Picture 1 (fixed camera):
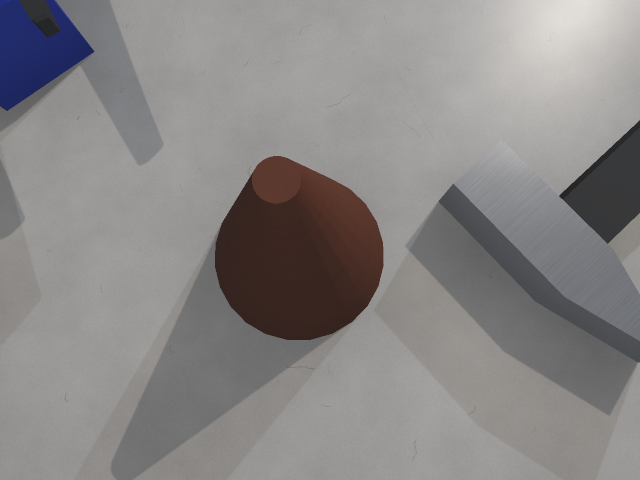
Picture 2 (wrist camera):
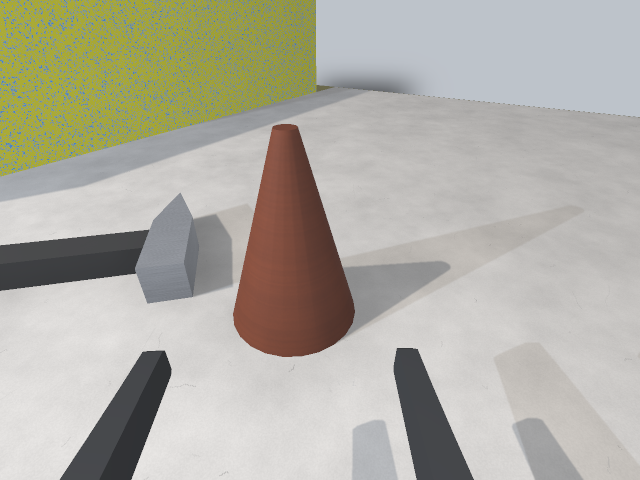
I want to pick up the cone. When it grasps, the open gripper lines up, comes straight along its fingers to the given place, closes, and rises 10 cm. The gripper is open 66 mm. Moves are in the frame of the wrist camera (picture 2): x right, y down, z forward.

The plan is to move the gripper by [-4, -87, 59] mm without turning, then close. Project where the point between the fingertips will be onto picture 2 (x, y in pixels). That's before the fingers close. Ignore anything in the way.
[287, 126]

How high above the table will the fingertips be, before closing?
118 mm

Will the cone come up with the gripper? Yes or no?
No
